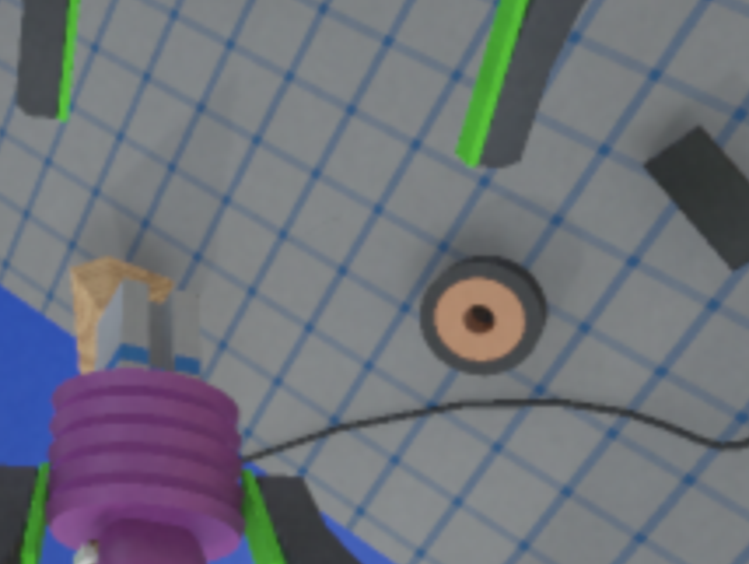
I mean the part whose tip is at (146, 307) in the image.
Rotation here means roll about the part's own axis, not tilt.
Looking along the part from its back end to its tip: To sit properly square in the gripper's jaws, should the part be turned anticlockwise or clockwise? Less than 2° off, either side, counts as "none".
Anticlockwise

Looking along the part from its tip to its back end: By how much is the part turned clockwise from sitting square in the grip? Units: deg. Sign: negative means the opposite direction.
-17.6
